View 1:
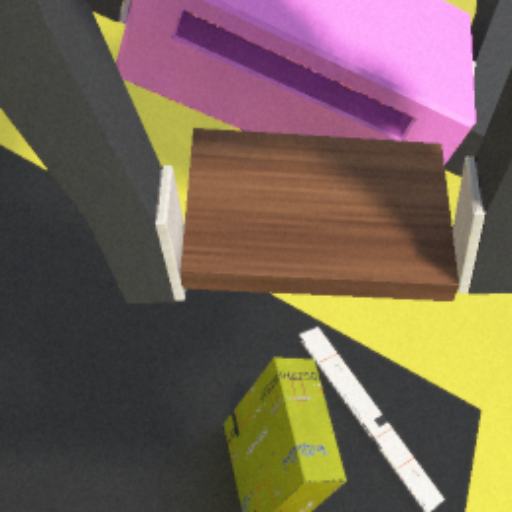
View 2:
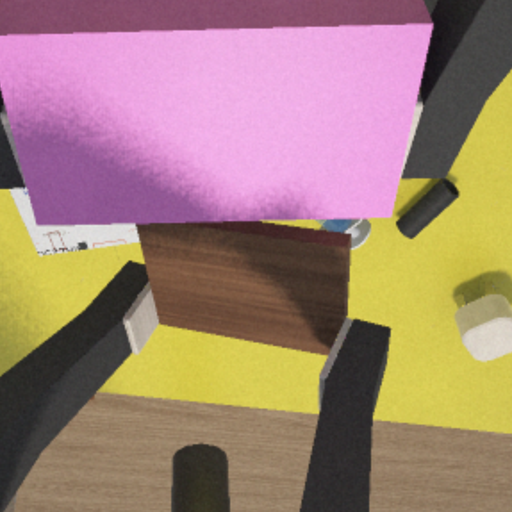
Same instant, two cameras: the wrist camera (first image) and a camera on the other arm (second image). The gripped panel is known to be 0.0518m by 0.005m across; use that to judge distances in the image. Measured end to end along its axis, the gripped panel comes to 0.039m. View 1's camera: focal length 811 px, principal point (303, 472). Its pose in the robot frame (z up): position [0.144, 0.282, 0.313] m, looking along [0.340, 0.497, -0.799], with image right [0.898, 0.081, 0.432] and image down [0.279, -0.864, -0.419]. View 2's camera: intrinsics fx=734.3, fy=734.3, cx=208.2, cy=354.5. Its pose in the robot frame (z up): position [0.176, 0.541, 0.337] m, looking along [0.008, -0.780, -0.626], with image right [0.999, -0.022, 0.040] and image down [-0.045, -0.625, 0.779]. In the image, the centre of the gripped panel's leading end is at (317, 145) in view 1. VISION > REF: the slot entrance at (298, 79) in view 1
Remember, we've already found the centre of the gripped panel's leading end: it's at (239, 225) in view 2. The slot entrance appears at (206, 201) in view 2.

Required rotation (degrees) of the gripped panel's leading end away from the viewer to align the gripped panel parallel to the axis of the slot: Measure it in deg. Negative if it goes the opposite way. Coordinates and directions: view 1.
+1
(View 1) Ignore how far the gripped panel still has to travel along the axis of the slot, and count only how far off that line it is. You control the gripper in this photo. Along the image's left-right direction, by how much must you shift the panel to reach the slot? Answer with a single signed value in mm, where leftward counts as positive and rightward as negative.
+6 mm
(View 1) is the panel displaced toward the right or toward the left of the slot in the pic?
toward the right
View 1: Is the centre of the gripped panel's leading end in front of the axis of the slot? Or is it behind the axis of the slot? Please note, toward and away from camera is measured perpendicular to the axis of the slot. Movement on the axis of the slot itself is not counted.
Behind
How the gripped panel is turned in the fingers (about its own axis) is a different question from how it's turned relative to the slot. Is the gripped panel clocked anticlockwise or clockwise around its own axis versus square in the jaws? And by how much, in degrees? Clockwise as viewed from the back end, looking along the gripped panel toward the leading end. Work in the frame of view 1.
Clockwise, 6°
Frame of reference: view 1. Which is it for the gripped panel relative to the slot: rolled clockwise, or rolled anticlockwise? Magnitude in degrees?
Anticlockwise, 20°
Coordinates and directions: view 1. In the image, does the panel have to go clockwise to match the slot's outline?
Yes.
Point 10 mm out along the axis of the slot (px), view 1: (294, 109)
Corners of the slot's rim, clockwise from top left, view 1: (182, 12), (413, 119), (400, 139), (174, 36)
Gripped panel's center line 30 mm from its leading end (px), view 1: (319, 251)
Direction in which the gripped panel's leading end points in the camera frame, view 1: [-0.01, -0.88, 0.48]
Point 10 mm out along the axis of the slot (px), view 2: (207, 236)
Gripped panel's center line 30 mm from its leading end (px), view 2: (247, 312)
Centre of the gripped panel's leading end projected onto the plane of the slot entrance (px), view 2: (239, 187)
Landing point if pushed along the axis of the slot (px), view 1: (320, 112)
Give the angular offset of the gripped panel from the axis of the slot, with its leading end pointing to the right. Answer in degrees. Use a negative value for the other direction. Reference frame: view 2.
-5
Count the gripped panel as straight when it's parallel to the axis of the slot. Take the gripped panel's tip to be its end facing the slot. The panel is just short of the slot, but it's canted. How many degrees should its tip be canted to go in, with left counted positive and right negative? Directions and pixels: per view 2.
-5°
